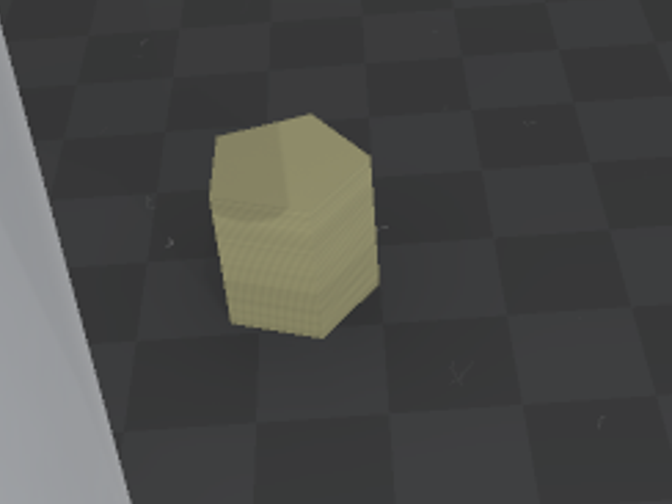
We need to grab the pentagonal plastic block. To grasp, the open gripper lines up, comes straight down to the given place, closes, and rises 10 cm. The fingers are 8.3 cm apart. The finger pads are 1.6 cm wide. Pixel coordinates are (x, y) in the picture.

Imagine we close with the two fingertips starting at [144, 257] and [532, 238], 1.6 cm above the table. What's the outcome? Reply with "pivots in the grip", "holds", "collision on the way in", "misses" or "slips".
holds
